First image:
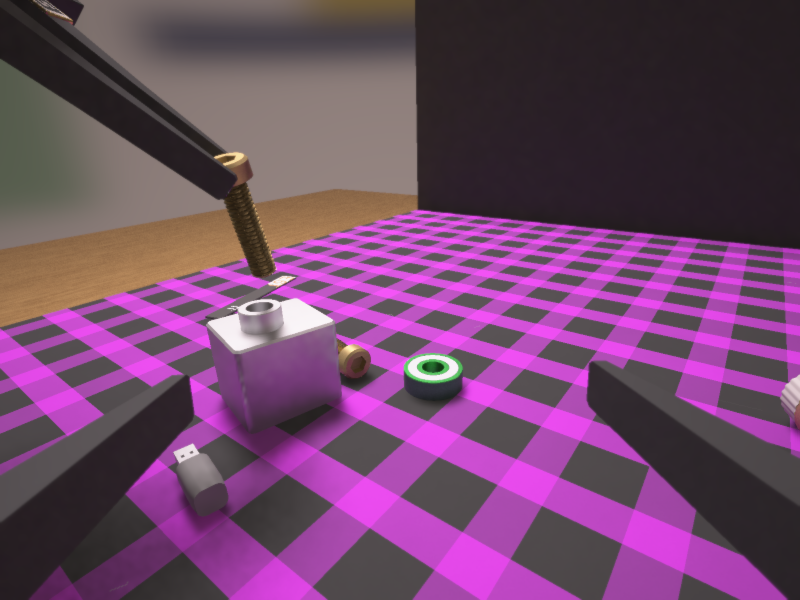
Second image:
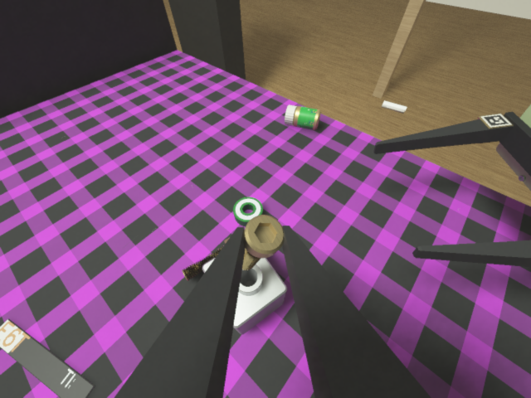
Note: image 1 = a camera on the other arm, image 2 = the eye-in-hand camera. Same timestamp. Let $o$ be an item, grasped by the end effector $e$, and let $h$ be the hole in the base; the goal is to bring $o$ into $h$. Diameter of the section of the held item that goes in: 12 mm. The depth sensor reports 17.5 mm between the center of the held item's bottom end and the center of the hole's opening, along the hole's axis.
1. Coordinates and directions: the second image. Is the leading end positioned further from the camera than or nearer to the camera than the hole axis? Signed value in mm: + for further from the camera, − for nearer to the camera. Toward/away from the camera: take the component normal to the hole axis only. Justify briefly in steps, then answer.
The second image: leading end at [246, 261], hole at [248, 277]
The first image: leading end at [264, 271], hole at [259, 306]
Let g be the gap along the axis, d the offset away from the second image's camera, and s the offset to the right in the second image
s ≈ 1.0 mm
In the second image it looks 9.7 mm out along the axis: 0.3 g + 0.95 d - 0.01 s = 9.7
In the first image it looks 16.0 mm out along the axis: 0.94 g - 0.35 s = 16.0
Solving: g = 17.4 mm, d = 4.7 mm
Answer: 4.7

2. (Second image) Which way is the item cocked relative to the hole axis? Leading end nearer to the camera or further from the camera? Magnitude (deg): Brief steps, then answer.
Leading end at [246, 261]
50 mm back along its center line: [264, 235]
If it were straight, that would be at [237, 222]
The difference has a component of 16.5 px nearer to the camera
At about 1.91 px/mm, that's 16.5 / 1.91 = 8.6 mm
Its top leans asin(8.6 / 50) = 10° that way, so its leading end points further from the camera
Answer: Further, 10 deg

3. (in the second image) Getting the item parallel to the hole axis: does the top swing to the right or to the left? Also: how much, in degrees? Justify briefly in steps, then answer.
Leading end at [246, 261]
50 mm back along its center line: [264, 235]
If it were straight, that would be at [237, 222]
The difference has a component of 22.6 px to the right
At about 2.17 px/mm, that's 22.6 / 2.17 = 10.4 mm
Its top leans asin(10.4 / 50) = 12° that way, so its leading end points to the left
Answer: Left, 12 deg
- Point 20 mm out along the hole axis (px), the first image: [253, 267]
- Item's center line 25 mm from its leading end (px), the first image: [246, 223]
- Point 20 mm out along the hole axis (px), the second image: [245, 267]
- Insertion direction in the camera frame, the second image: [0.01, 0.59, 0.81]
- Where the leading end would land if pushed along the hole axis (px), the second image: [248, 270]
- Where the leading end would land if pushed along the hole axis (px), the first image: [269, 306]

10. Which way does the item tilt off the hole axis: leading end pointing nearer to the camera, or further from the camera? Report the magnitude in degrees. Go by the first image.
Further, 12 deg

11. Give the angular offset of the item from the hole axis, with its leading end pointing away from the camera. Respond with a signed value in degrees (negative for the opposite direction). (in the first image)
12

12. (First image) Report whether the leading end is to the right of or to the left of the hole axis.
Right

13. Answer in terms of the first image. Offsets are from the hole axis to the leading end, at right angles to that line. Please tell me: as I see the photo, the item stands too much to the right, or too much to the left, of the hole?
Too much to the right
